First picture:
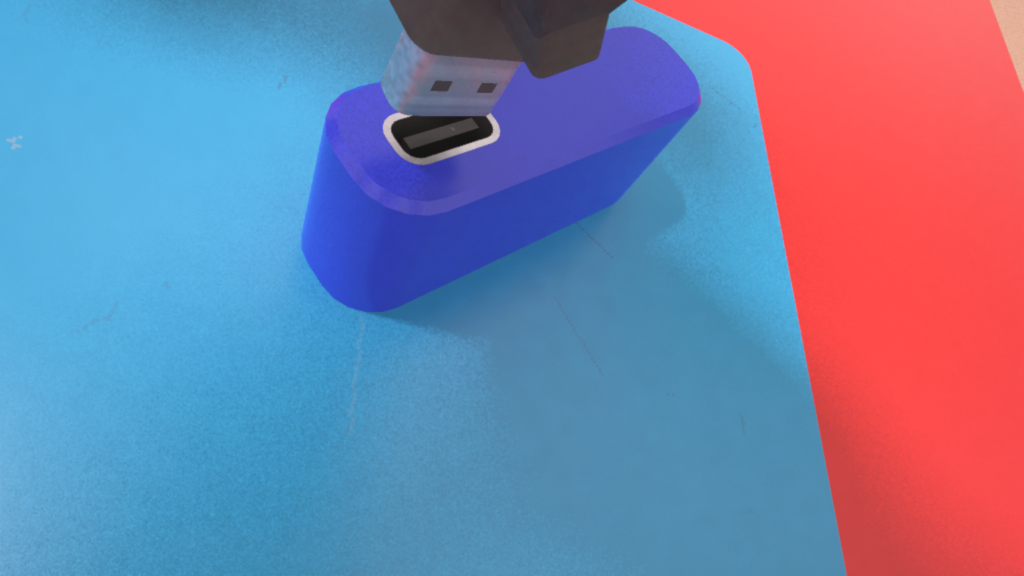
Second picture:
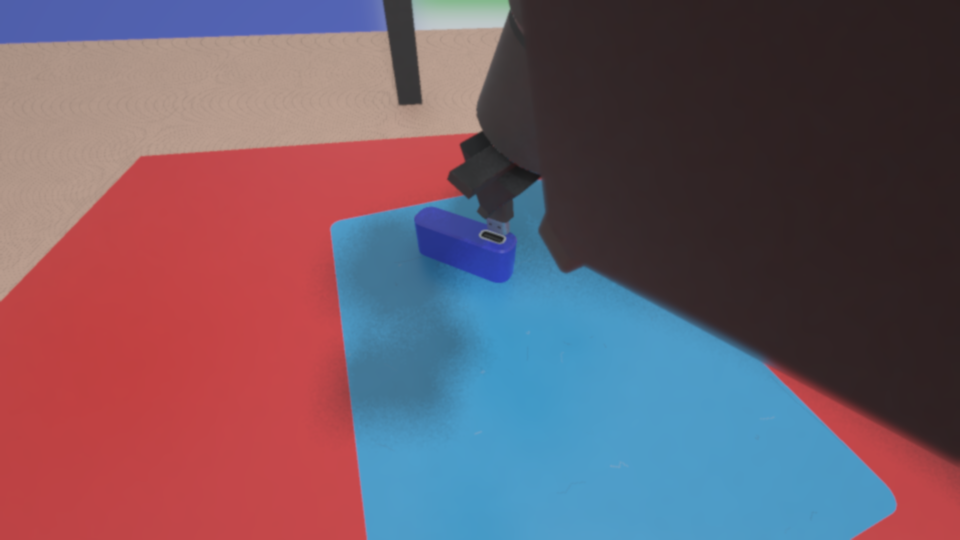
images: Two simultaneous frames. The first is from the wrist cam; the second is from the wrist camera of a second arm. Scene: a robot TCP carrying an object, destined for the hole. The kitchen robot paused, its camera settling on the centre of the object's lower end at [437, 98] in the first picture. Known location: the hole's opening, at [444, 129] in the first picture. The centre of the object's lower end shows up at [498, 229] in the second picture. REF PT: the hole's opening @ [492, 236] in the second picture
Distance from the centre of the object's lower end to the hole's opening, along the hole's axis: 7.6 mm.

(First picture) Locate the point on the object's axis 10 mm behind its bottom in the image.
[470, 37]

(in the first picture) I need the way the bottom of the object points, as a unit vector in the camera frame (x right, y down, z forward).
[-0.47, 0.51, 0.72]

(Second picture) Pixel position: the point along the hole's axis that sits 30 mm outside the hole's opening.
[494, 199]

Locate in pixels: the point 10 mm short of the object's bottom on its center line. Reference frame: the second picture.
[497, 217]

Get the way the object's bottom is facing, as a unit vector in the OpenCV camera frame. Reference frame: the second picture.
[0.11, 0.73, 0.68]

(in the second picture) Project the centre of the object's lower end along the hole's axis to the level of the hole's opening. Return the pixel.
[497, 238]

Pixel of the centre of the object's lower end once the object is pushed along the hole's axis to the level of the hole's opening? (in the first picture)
[422, 136]

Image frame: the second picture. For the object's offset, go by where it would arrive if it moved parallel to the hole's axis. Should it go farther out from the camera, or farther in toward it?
Farther out from the camera, 1.4 mm.

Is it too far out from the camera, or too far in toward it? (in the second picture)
Too far in toward the camera, 1.4 mm.

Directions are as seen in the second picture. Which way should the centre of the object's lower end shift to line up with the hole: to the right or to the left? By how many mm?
3.7 mm left

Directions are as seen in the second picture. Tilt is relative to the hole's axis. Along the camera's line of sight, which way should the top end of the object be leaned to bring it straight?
Toward the camera

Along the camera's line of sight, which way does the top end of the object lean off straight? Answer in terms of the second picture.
Away from the camera

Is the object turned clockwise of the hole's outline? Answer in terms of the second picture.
Yes.

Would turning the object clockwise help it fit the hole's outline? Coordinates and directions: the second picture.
No.

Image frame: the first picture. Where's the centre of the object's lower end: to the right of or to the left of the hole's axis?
left

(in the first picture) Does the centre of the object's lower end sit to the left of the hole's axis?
yes
